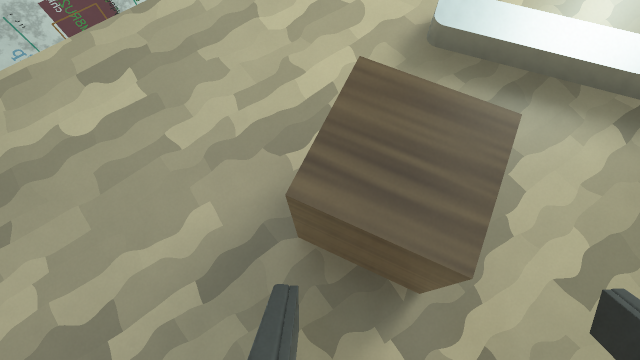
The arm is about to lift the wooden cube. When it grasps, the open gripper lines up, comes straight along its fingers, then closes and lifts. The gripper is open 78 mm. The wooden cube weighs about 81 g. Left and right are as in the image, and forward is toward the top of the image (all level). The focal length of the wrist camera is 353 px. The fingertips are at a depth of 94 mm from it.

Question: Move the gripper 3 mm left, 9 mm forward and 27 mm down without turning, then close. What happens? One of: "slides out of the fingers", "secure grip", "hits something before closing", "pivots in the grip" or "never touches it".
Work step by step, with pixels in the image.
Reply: Open fingertips: (294, 280) and (520, 283)
Their height above the table: 13 mm
Way in: clear.
The fingers overlap it by 12 mm from their tips.
They meet a corner or a slope.
That's too steep for friction to hold.
Answer: slides out of the fingers
